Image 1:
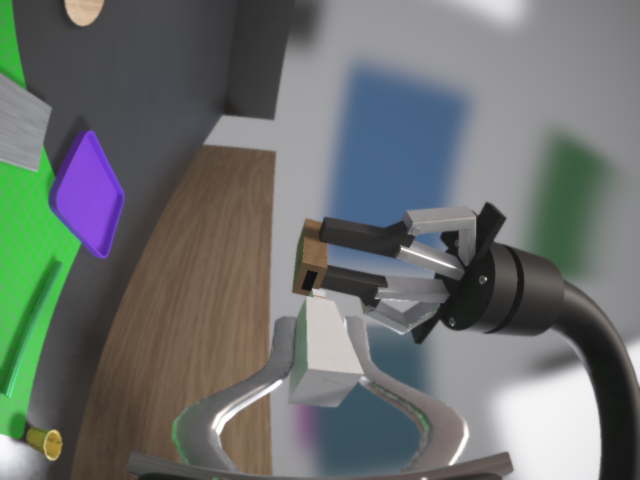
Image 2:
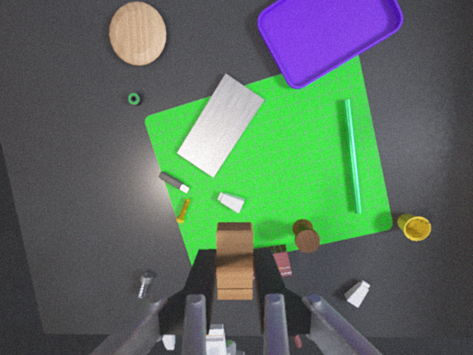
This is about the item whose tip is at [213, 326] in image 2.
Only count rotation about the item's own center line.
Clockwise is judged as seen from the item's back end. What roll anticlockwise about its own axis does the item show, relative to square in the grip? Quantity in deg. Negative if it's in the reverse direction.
-20
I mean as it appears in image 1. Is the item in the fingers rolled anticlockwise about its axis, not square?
no
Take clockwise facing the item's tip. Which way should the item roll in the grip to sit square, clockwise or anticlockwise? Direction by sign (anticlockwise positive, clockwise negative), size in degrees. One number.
-20
